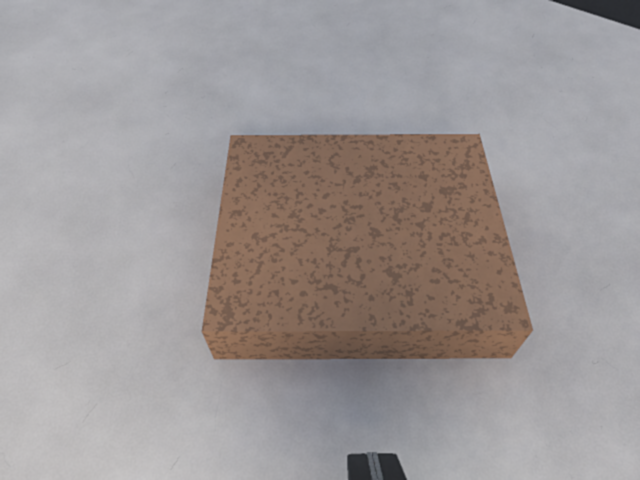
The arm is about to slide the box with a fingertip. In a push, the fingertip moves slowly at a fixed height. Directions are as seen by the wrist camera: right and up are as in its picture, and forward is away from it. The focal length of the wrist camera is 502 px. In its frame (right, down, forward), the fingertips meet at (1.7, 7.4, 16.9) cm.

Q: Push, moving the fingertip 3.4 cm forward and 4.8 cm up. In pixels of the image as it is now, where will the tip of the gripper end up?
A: (362, 304)

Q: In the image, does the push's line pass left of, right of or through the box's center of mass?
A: Through it

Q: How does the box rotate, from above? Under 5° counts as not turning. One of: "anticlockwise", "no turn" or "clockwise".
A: no turn

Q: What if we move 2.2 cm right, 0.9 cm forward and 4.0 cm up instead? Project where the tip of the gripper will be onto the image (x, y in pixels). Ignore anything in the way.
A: (430, 334)

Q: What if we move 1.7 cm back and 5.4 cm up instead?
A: (377, 306)

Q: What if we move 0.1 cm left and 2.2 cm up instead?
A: (368, 394)
